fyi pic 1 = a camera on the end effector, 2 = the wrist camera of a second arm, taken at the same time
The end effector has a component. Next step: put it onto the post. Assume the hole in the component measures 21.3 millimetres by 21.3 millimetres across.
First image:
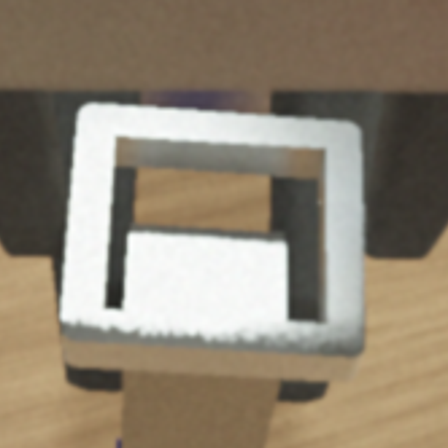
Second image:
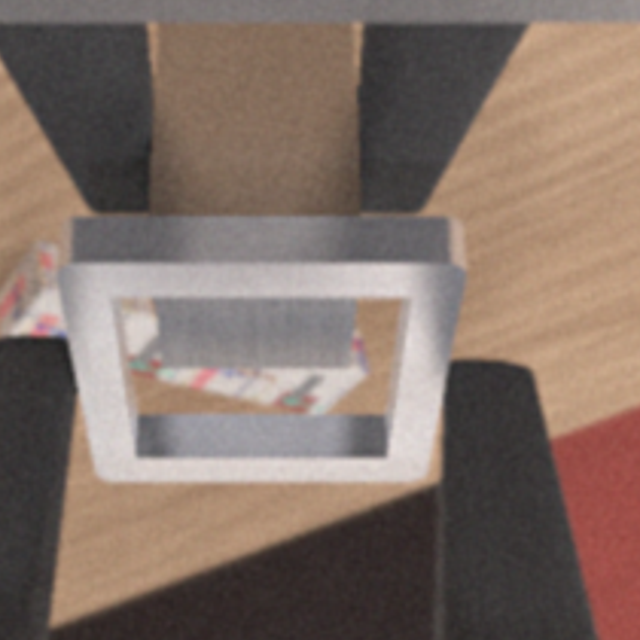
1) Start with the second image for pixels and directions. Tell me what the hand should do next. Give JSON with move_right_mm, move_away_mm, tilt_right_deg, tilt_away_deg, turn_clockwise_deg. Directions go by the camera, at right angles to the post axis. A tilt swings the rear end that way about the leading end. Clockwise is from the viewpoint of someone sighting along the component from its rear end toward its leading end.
{"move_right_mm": -0.5, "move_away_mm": 1.4, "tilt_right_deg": 0, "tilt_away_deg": 0, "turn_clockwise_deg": 0}
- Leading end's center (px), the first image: (214, 256)
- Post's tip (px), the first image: (206, 291)
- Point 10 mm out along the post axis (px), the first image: (213, 227)
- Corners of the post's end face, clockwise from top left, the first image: (130, 222), (285, 232), (284, 363), (122, 353)
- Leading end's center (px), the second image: (261, 338)
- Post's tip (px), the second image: (255, 309)
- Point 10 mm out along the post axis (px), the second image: (255, 413)
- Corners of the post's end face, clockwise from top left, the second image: (147, 241), (362, 241), (350, 369), (161, 369)
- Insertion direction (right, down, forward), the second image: [0.00, -0.90, 0.43]
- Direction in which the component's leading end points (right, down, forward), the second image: [0.00, -0.90, 0.43]
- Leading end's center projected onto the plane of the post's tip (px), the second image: (261, 298)
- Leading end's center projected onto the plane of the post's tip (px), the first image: (211, 280)
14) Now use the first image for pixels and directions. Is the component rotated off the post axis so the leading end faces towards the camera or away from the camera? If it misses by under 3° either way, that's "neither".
neither
